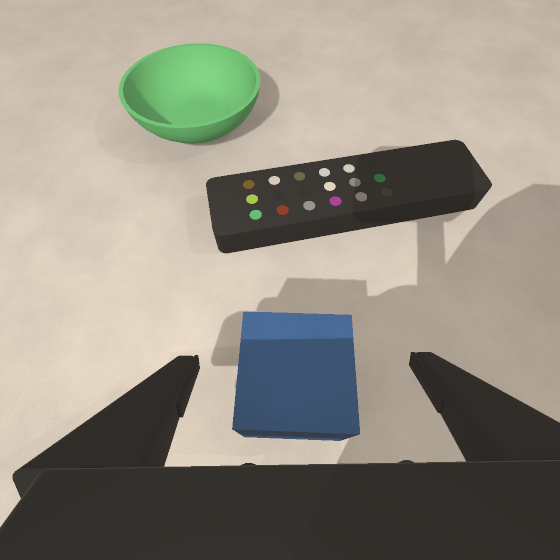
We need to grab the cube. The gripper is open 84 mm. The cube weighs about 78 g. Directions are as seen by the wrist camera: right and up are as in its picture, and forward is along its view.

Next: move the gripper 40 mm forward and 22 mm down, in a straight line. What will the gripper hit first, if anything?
The table

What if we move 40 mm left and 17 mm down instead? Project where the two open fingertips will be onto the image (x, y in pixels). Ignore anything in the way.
(99, 404) and (309, 400)
